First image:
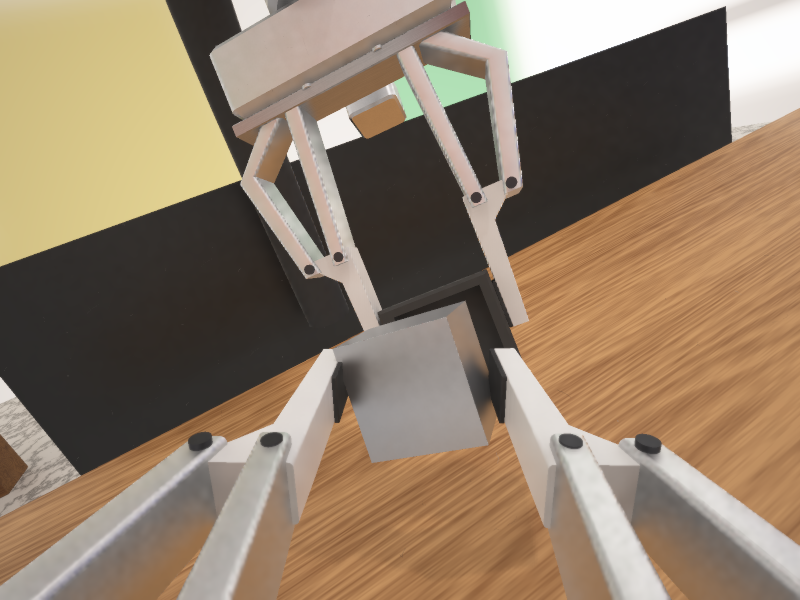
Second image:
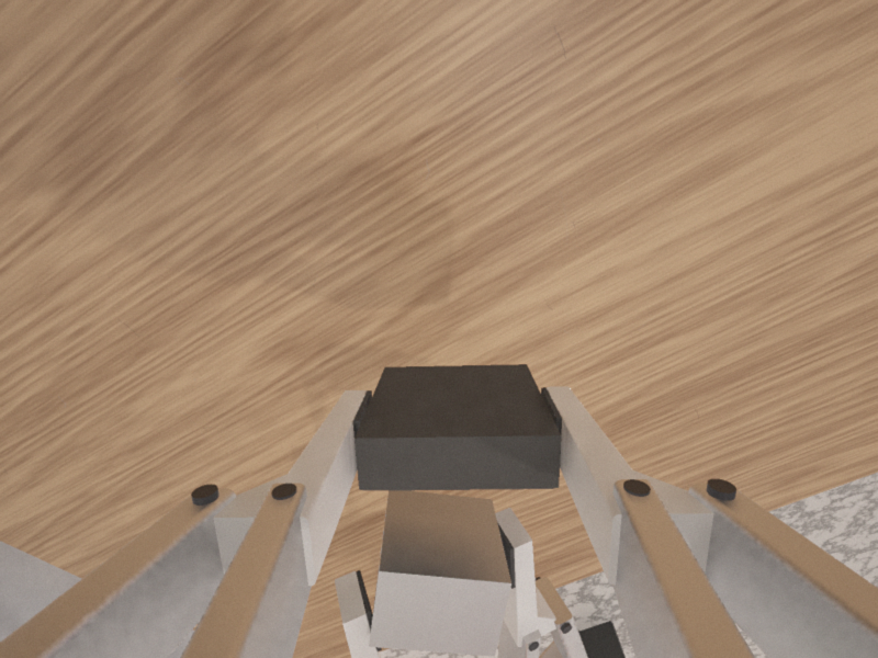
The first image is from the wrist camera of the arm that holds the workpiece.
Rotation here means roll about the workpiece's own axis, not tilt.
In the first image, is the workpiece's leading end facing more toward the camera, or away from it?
away
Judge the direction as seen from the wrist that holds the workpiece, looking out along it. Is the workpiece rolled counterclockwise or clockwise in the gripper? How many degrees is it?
19° counterclockwise
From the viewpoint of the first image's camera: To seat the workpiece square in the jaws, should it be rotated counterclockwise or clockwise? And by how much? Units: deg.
19° clockwise
